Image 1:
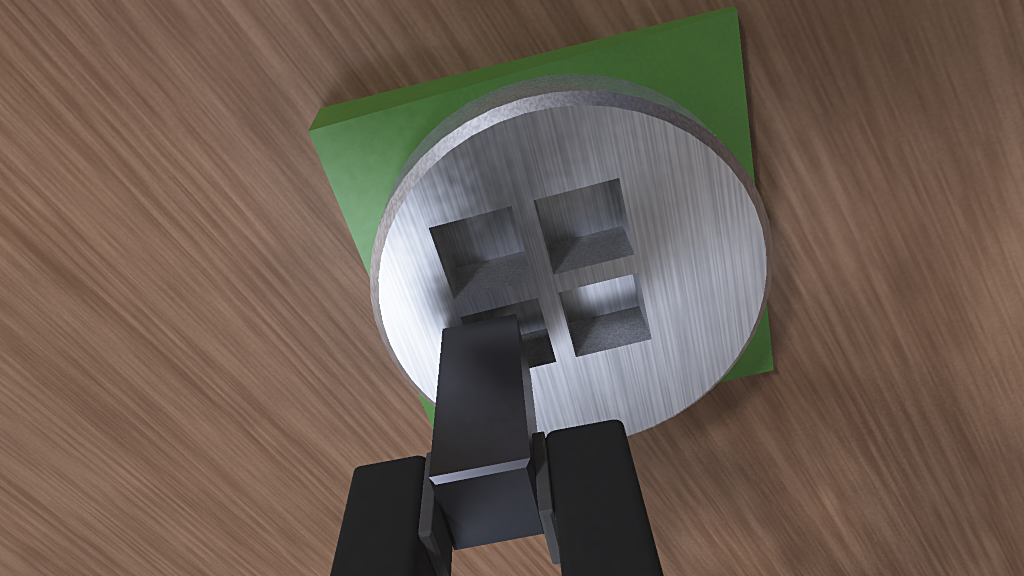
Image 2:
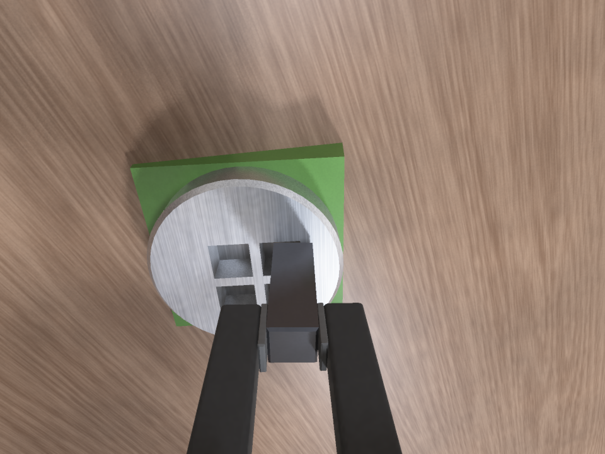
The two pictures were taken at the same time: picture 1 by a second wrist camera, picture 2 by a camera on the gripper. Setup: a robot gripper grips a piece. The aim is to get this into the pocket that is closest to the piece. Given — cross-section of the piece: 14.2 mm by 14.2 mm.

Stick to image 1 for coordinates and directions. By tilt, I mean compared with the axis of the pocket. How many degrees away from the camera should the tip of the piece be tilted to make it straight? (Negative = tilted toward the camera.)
-2°
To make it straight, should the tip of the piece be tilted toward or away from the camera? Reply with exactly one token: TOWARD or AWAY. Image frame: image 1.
TOWARD
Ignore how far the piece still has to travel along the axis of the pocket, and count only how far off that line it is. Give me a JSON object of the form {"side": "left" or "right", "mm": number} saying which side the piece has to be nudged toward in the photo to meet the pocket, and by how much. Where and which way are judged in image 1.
{"side": "right", "mm": 4}
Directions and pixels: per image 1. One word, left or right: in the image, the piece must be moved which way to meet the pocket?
right
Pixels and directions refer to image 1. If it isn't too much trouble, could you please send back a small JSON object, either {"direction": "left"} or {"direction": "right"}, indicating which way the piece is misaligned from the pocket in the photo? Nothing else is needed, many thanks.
{"direction": "left"}
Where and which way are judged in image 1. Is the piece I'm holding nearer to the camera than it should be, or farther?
It's farther than it should be.
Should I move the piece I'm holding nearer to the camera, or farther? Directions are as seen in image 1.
I should move it nearer.
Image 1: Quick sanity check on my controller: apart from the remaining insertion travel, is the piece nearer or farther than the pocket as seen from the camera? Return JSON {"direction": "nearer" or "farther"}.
{"direction": "farther"}
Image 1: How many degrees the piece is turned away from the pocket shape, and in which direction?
3° clockwise
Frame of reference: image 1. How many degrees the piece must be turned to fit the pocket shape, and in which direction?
3° counterclockwise
